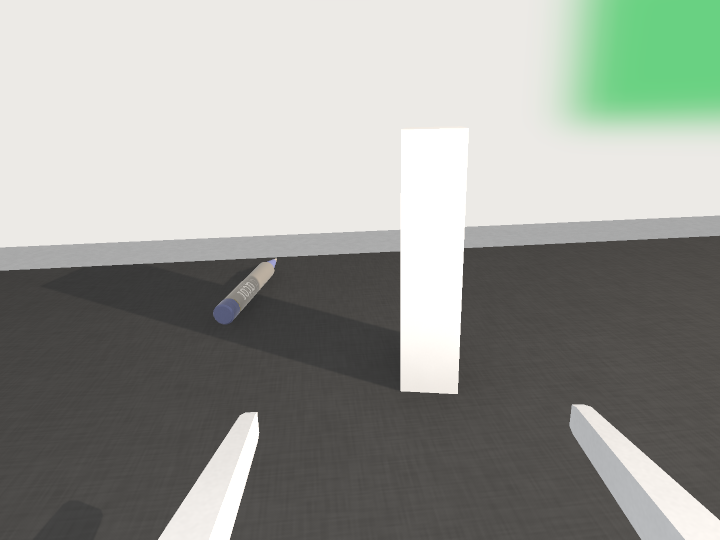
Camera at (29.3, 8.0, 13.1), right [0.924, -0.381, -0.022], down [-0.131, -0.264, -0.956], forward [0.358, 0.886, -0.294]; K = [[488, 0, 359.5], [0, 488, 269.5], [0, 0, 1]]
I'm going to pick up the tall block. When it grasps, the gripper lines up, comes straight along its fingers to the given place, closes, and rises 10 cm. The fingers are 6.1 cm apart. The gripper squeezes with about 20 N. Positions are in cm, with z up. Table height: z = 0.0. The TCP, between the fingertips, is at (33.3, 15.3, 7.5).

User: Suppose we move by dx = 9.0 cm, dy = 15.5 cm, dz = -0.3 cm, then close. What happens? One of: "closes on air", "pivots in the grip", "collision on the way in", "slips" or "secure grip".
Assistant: secure grip

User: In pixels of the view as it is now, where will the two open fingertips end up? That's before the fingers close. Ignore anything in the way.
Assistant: (367, 232) and (479, 229)

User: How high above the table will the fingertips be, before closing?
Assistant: 7.2 cm

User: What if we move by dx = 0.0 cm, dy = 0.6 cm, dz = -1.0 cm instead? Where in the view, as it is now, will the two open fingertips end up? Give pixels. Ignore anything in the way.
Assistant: (256, 448) and (544, 441)

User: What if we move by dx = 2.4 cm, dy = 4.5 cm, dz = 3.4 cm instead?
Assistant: (303, 206) and (525, 201)

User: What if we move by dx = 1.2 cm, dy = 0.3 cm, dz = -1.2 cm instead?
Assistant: (317, 451) and (598, 444)

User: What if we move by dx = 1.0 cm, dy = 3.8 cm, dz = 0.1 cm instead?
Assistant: (266, 334) and (492, 328)

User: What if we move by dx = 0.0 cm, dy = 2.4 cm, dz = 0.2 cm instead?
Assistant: (237, 359) and (493, 353)

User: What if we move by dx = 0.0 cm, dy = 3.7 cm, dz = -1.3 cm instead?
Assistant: (235, 390) and (461, 384)

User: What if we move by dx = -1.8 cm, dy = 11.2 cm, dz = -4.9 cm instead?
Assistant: (172, 389) and (319, 385)
